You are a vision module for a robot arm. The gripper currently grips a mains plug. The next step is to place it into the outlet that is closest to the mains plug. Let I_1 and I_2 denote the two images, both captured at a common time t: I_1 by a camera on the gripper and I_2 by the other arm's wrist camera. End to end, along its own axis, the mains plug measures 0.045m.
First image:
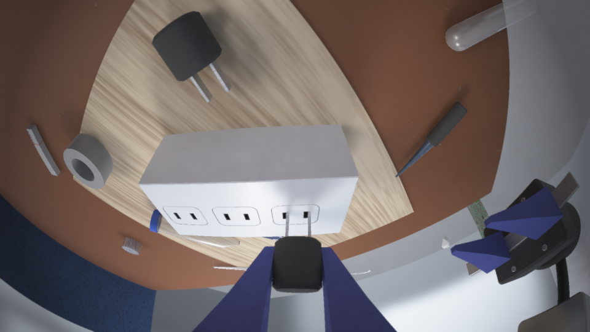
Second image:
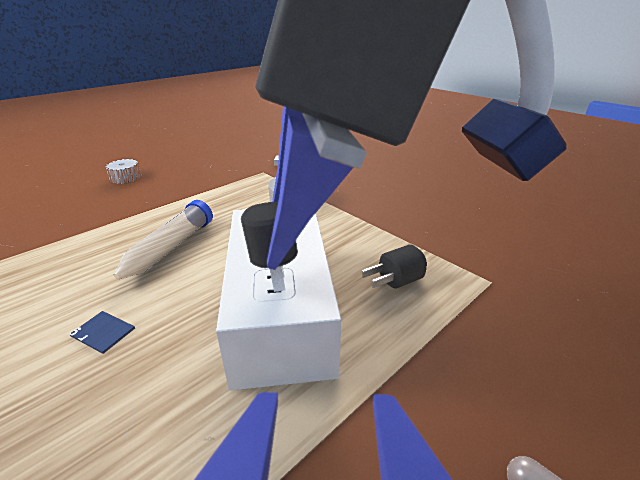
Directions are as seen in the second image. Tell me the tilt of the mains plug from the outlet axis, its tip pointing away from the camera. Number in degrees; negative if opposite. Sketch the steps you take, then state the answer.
If it were straight, the mains plug would be seen about 51° from end-on
It's seen about 55° from end-on
Its back end leans 55 - 51 = 4° further from the camera, so its tip points nearer to the camera
=> -4
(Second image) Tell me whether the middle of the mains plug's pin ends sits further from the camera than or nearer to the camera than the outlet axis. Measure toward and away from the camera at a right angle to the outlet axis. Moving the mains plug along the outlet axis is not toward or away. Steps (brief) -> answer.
The second image: tip at [279, 284], outlet at [274, 283]
The first image: tip at [298, 213], outlet at [295, 215]
Let g be the gap along the axis, d the offset away from the second image's camera, and s the offset to the right in the second image
s ≈ 3.0 mm
In the second image it looks -0.5 mm out along the axis: 0.78 g + 0.63 d - 0.01 s = -0.5
In the first image it looks 1.9 mm across the axis (right is positive): -1.0 d = 1.9
Solving: g = 0.9 mm, d = -1.9 mm
=> nearer
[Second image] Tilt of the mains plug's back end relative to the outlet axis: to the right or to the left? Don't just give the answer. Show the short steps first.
Tip at [279, 284]
30 mm back along its center line: [270, 237]
If it were straight, that would be at [275, 239]
The difference has a component of 5.0 px to the left
At about 1.94 px/mm, that's 5.0 / 1.94 = 2.6 mm
Its back end leans asin(2.6 / 30) = 5° that way, so its tip points to the right
=> left
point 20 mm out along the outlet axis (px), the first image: [297, 245]
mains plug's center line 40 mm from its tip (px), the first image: [297, 281]
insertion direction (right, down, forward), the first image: [-0.05, -0.71, 0.70]
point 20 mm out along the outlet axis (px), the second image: [271, 254]
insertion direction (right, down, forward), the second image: [0.01, 0.84, 0.54]
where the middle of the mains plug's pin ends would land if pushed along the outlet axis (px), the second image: [279, 285]
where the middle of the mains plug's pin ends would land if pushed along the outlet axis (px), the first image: [298, 212]
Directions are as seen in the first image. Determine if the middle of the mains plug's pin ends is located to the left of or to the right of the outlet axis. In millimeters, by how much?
right, 1.9 mm
